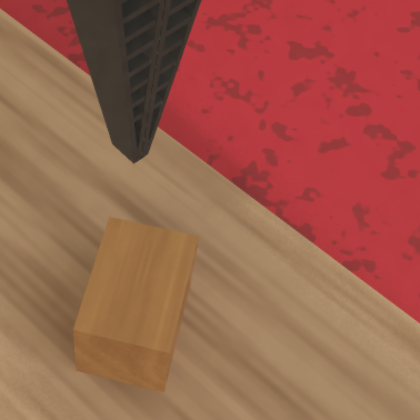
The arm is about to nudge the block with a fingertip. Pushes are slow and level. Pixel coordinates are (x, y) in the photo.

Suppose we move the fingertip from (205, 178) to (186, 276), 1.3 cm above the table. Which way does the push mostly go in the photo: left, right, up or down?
down

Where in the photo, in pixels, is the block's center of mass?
(136, 304)

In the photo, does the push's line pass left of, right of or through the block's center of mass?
Right of it

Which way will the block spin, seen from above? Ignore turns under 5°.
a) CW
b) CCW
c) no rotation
a
